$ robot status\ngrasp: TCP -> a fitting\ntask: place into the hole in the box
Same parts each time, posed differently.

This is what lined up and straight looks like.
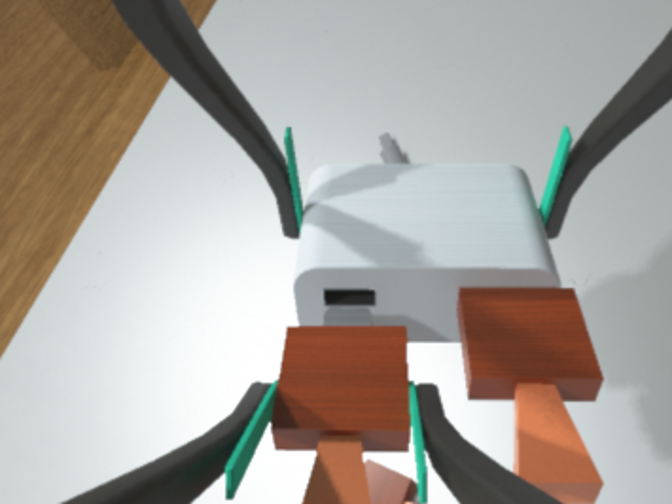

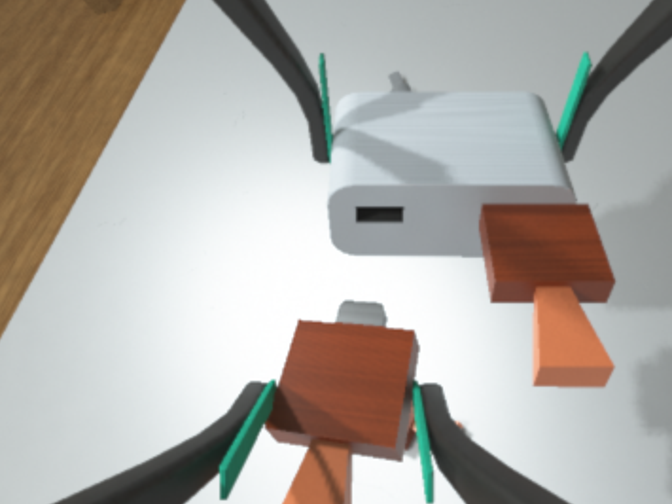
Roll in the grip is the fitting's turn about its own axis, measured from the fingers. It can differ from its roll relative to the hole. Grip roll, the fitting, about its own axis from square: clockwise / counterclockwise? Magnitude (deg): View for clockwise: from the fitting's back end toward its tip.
counterclockwise, 11°
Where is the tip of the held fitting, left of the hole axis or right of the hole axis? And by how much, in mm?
left, 3 mm
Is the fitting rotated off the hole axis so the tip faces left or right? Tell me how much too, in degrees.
right, 10°
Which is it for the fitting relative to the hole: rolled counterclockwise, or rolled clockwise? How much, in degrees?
counterclockwise, 10°
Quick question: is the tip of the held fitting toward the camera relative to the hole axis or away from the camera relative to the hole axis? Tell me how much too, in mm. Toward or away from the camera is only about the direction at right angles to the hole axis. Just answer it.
away, 2 mm
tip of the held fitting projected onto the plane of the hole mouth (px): (367, 220)
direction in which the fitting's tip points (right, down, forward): [0.20, -0.74, 0.64]

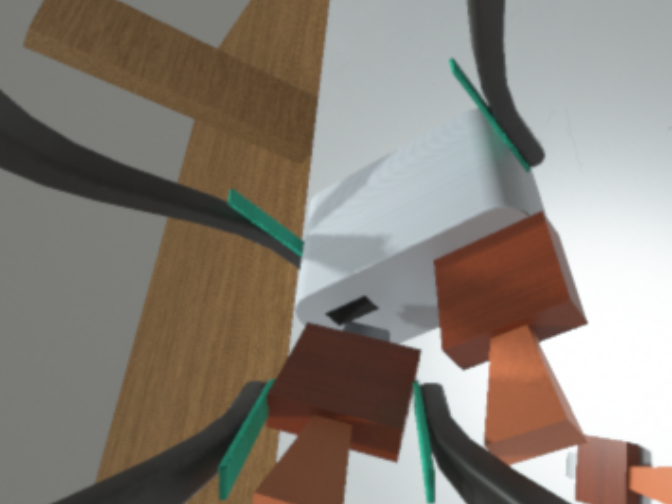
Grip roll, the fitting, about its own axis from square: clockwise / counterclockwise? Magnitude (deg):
clockwise, 7°
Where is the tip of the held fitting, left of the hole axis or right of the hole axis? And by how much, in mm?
right, 4 mm
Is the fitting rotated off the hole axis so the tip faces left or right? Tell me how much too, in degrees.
right, 12°
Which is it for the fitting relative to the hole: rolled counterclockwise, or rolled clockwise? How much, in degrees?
clockwise, 39°
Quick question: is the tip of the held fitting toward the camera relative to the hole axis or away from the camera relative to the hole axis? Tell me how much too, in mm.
away, 1 mm
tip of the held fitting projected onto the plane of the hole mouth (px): (369, 313)
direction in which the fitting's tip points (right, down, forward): [0.23, -0.34, 0.91]

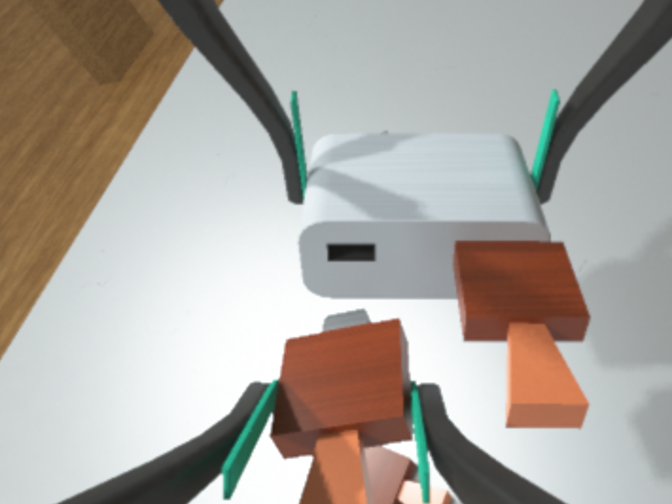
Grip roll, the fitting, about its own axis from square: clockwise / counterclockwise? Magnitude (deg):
counterclockwise, 15°
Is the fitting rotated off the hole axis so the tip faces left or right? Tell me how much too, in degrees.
0°
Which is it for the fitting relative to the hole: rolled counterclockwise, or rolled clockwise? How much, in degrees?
counterclockwise, 15°
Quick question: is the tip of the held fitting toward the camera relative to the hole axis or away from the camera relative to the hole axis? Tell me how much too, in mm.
away, 5 mm
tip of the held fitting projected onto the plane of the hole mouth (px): (351, 265)
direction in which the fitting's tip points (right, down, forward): [0.02, -0.55, 0.84]

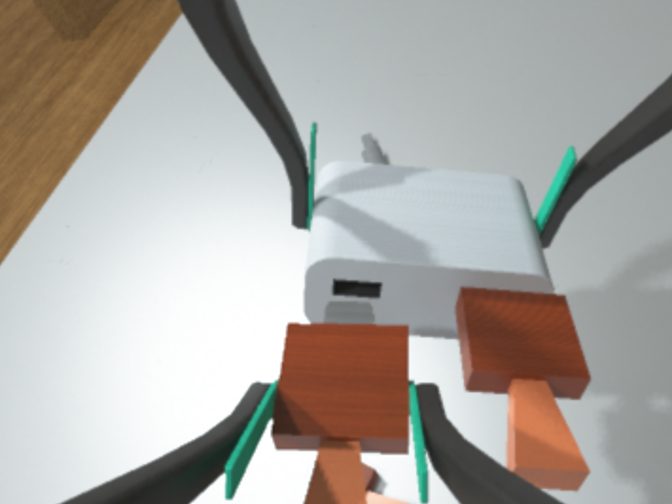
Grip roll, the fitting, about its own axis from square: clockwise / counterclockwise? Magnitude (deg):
0°
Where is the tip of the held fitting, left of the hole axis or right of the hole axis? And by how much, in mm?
left, 1 mm
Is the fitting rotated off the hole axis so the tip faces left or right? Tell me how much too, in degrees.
right, 1°
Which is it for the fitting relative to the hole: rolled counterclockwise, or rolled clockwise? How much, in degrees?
counterclockwise, 6°
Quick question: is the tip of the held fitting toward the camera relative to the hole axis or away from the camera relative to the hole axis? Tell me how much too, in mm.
toward, 7 mm
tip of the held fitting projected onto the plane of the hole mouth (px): (352, 269)
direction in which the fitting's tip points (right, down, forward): [0.04, -0.71, 0.71]

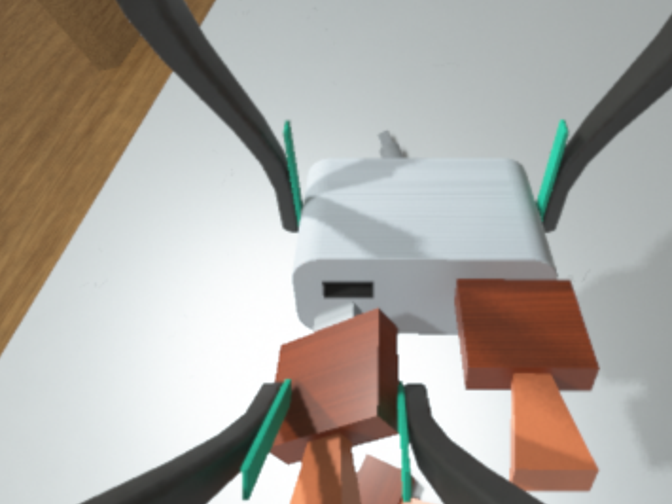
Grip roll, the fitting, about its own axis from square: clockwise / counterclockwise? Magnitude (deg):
counterclockwise, 31°
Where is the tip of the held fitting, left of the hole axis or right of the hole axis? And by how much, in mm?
left, 2 mm
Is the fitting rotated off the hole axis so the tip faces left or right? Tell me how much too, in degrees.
0°
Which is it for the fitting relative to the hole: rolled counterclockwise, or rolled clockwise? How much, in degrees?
counterclockwise, 31°
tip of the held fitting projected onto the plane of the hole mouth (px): (341, 289)
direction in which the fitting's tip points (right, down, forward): [0.03, -0.63, 0.77]

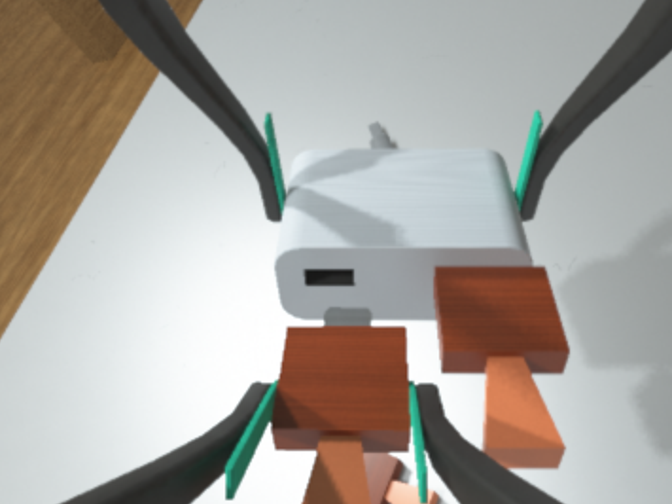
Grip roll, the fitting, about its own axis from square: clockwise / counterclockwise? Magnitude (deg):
0°
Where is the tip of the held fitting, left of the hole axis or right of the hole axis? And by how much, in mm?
right, 5 mm
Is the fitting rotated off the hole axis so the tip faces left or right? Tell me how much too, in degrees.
right, 1°
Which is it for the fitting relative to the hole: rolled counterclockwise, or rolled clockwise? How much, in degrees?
0°
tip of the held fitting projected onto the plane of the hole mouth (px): (350, 278)
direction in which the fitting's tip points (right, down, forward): [0.02, -0.60, 0.80]

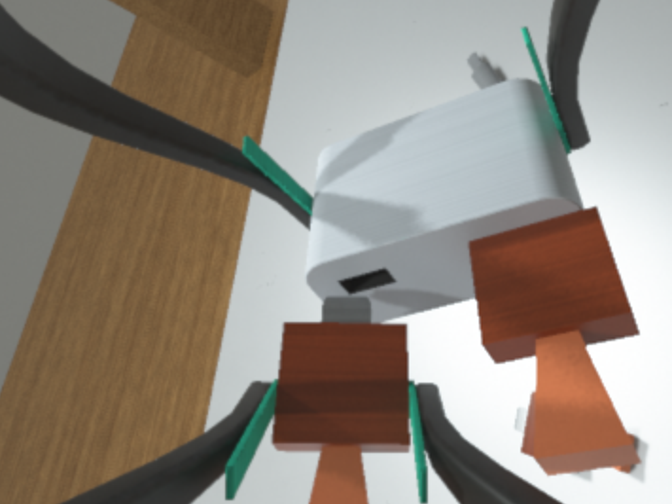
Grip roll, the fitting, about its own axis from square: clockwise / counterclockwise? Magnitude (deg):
0°
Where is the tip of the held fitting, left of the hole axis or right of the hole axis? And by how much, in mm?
left, 4 mm
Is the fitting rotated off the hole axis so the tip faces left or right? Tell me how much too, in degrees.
left, 1°
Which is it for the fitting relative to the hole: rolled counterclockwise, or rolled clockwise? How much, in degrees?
clockwise, 25°
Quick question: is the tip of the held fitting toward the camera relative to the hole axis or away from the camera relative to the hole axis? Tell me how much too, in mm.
away, 2 mm
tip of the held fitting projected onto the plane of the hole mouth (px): (348, 285)
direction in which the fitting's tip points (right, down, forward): [0.02, -0.81, 0.58]
